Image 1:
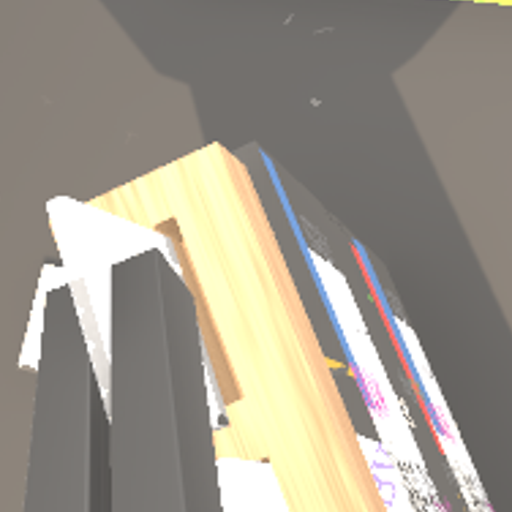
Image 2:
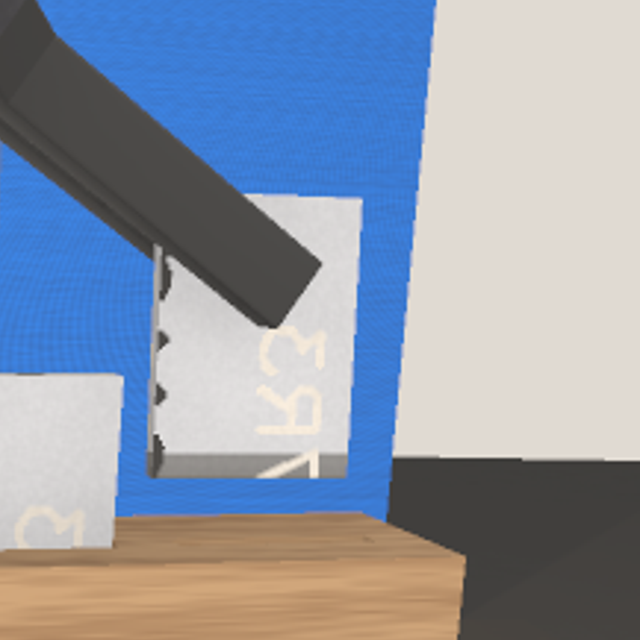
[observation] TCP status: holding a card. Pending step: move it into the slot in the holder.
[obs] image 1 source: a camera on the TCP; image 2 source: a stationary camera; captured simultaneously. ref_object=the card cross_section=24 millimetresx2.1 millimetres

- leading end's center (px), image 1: (193, 332)
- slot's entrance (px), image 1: (197, 309)
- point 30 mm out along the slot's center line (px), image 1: (120, 274)
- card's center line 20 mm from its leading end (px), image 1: (129, 317)
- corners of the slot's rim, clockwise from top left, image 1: (152, 225), (174, 215), (245, 397), (221, 407)
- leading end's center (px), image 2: (247, 477)
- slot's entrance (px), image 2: (273, 540)
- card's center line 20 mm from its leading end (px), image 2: (255, 302)
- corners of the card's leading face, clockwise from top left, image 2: (145, 476), (338, 476), (346, 478), (152, 479)
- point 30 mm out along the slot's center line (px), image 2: (295, 281)
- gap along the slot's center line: 7.5 mm
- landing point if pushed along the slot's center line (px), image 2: (241, 541)
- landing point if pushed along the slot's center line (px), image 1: (209, 339)

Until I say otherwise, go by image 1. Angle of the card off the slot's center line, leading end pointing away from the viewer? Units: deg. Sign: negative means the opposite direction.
-3

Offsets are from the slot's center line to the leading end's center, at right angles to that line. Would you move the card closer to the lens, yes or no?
No

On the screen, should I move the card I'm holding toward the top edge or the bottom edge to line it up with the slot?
top

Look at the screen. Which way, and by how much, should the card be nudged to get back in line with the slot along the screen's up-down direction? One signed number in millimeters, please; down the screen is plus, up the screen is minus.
-2.9 mm

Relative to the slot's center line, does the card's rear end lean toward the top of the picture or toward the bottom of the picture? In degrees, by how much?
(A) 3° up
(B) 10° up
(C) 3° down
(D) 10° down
C

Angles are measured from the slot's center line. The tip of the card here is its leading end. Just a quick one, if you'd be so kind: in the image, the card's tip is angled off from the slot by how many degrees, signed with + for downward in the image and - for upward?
-3°

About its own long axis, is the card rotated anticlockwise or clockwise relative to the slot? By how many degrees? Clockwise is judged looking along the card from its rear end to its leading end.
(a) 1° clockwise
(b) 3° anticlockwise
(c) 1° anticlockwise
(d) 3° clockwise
d

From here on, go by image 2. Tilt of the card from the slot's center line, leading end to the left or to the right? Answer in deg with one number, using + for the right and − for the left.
+2

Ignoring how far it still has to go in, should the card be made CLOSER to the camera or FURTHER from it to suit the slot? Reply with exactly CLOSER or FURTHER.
FURTHER
